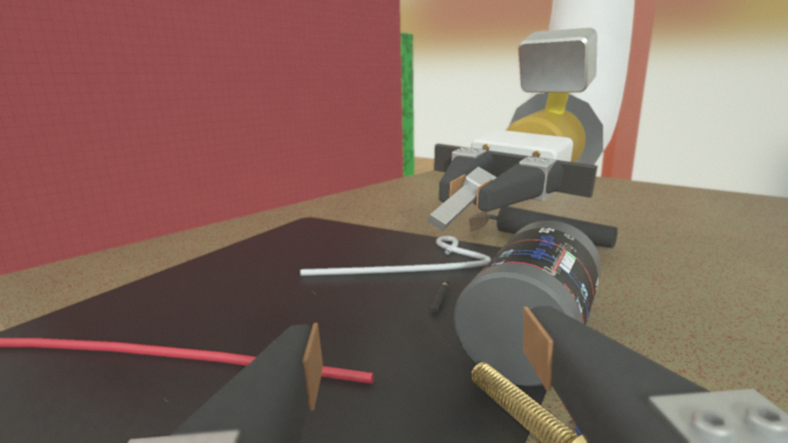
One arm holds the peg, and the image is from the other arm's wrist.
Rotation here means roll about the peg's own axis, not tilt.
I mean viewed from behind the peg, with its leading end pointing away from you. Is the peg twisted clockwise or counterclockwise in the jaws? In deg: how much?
Counterclockwise, 23.5°

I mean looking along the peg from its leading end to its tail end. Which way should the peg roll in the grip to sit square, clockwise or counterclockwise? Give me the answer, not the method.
Counterclockwise

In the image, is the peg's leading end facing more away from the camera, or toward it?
Toward

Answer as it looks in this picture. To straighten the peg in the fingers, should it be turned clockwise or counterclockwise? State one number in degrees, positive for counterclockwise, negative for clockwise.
23.5

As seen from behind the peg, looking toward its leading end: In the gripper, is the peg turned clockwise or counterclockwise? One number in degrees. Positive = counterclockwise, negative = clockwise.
23.5
